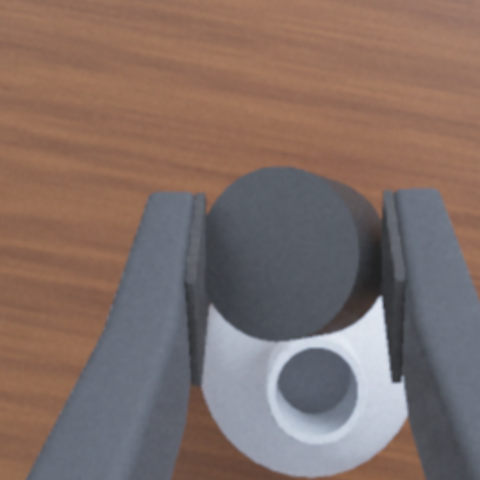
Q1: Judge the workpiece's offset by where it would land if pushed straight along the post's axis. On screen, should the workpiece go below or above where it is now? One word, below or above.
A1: below
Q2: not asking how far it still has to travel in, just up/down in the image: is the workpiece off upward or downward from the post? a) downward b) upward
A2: b
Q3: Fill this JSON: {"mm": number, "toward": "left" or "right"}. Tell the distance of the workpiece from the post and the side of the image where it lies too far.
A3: {"mm": 1, "toward": "left"}
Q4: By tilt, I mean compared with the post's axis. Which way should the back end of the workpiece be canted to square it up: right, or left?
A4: It should be canted right.
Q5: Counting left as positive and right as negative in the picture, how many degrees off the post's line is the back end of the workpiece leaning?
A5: 19°
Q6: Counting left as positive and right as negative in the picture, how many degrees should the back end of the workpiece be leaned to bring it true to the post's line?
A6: -19°
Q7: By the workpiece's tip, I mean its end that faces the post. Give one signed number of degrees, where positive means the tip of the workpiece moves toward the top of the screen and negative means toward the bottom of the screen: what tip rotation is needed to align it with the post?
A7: 3
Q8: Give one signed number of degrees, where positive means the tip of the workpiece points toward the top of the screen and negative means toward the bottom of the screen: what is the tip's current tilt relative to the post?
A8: -3
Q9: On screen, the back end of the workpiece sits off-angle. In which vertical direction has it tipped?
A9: Up
